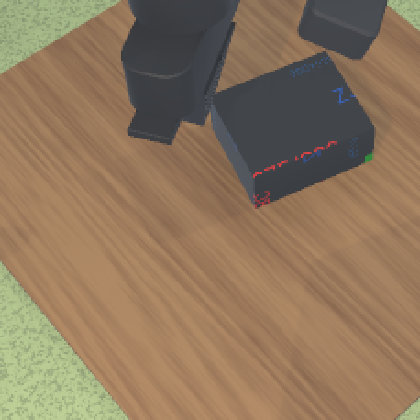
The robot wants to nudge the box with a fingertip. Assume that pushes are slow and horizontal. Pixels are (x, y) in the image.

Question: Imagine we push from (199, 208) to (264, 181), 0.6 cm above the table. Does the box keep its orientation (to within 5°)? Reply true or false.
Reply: false

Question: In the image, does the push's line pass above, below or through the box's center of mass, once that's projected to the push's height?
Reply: Below it

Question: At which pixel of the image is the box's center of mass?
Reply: (291, 128)

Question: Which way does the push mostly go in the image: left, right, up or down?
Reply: right
